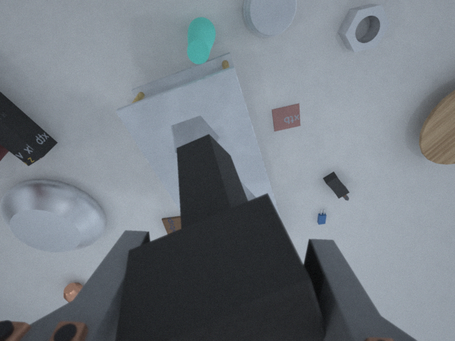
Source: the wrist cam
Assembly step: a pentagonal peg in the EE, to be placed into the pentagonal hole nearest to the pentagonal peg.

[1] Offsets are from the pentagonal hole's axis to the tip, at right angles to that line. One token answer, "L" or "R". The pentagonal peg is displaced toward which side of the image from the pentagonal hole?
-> R
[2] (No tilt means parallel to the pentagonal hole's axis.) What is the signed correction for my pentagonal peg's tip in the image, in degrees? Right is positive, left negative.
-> 8°
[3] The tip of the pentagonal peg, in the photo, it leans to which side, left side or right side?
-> left
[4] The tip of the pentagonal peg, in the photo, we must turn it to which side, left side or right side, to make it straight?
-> right
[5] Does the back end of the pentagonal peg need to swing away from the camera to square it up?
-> Yes
